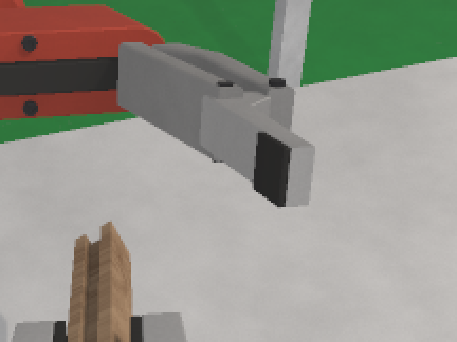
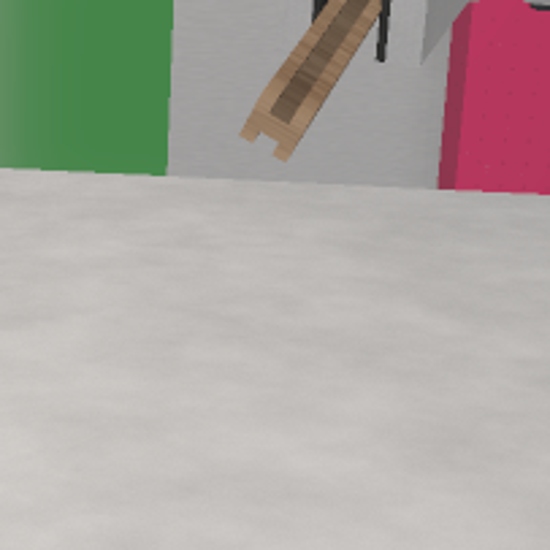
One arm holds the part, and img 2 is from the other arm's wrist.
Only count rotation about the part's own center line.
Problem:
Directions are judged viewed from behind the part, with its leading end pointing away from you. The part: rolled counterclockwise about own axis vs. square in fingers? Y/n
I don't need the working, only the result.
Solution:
yes
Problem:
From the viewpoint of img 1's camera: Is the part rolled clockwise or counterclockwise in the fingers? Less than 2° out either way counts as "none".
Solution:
counterclockwise
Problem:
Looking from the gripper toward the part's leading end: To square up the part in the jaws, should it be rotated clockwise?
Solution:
yes
